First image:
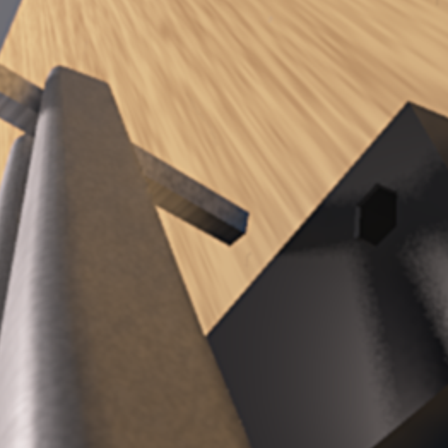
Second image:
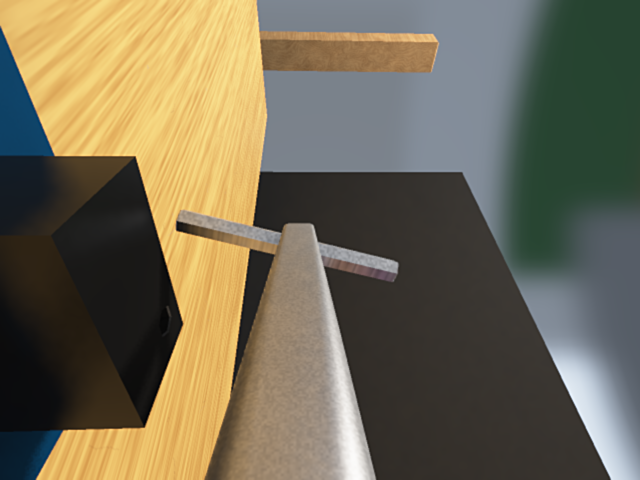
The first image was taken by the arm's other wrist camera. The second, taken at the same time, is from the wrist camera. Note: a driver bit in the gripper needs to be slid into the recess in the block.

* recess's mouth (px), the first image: [375, 215]
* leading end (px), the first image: [235, 226]
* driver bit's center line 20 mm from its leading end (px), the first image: [143, 174]
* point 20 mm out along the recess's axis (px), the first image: [242, 167]
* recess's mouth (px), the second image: [165, 320]
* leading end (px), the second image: [179, 219]
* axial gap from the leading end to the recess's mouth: 4 mm
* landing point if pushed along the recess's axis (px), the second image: [166, 219]
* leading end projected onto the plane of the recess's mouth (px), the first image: [253, 233]
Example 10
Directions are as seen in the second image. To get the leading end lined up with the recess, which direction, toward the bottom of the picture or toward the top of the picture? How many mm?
29 mm down
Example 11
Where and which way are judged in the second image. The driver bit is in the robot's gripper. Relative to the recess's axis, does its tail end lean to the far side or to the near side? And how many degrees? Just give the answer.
6 degrees to the far side
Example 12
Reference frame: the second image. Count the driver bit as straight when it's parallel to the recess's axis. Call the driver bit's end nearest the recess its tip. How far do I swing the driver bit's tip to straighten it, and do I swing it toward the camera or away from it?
6°, away from the camera
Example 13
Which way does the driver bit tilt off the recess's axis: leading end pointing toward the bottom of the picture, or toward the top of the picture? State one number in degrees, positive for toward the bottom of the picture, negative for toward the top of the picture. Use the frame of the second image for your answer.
-14
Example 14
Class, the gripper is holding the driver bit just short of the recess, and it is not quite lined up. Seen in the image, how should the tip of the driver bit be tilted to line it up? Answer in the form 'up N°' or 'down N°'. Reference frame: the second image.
down 14°
